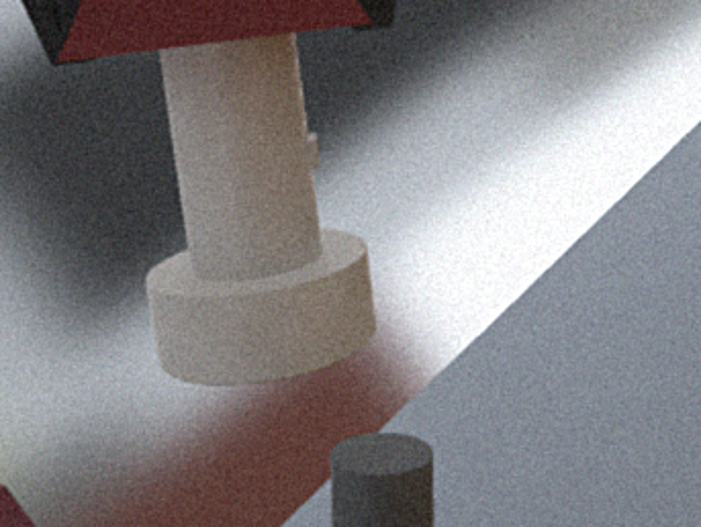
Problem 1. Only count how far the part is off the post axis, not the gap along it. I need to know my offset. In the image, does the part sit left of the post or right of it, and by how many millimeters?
Left of it, 11.6 mm
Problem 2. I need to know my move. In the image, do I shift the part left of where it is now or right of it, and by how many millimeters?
Right of it, 11.6 mm
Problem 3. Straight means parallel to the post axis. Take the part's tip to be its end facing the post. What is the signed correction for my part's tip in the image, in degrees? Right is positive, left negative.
-6°
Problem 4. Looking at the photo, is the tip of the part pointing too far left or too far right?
It's pointing too far right.
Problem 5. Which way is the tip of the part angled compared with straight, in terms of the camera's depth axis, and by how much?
Away from the camera, 4°
